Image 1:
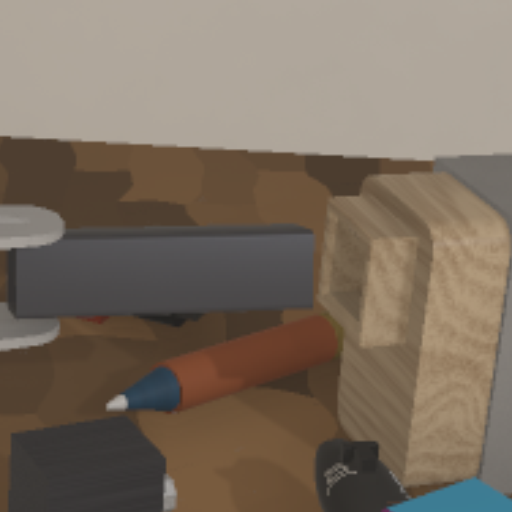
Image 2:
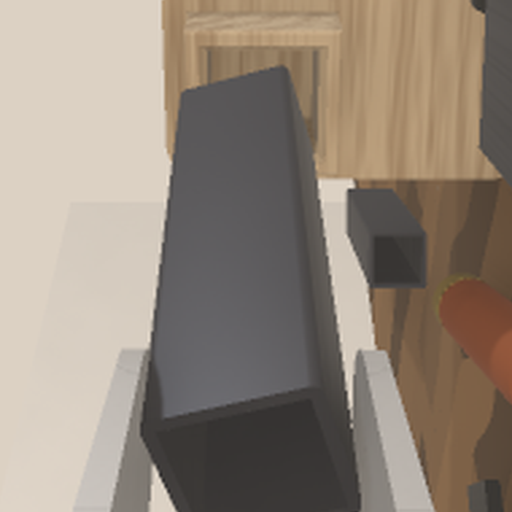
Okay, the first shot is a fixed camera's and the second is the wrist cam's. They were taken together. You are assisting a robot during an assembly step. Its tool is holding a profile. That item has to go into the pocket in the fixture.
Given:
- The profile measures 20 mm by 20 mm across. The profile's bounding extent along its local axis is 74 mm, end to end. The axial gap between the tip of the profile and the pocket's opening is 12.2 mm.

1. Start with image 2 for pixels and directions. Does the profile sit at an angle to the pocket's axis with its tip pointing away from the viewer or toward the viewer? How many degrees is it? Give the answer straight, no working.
Toward, 7°
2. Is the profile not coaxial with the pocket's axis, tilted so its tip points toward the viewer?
Yes
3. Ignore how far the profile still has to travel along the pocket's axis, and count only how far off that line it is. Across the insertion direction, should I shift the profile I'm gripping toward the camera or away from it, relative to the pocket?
I should shift it away from the camera.
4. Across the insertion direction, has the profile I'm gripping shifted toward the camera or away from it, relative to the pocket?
It has shifted toward the camera.
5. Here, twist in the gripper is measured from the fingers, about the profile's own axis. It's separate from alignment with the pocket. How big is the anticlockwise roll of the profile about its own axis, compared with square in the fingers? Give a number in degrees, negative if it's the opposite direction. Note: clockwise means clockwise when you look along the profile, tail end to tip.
16
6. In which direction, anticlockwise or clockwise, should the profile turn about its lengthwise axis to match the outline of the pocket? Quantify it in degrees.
Clockwise, 16°
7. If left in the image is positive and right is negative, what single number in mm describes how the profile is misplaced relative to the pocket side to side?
+2.9 mm
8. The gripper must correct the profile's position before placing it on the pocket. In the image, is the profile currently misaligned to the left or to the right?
To the left
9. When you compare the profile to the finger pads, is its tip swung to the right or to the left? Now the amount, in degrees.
Left, 1°
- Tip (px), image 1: [303, 265]
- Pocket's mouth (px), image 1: [343, 271]
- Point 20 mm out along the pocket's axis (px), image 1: [272, 276]
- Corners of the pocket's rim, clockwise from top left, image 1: [332, 217], [364, 248], [355, 325], [324, 292]
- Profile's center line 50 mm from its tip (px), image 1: [109, 271]
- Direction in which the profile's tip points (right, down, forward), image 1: [0.96, -0.03, 0.29]
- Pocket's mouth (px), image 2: [263, 105]
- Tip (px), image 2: [247, 125]
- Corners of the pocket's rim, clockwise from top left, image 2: [206, 52], [320, 52], [317, 156], [208, 156]
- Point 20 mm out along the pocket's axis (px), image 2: [264, 149]
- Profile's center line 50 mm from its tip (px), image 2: [251, 316]
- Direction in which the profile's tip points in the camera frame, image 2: [0.00, -0.43, 0.90]
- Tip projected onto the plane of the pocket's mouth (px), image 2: [248, 100]
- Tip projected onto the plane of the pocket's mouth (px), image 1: [346, 262]
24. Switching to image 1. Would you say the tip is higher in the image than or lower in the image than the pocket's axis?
Higher
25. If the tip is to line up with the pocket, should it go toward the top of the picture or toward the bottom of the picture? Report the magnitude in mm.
Down, 2.2 mm
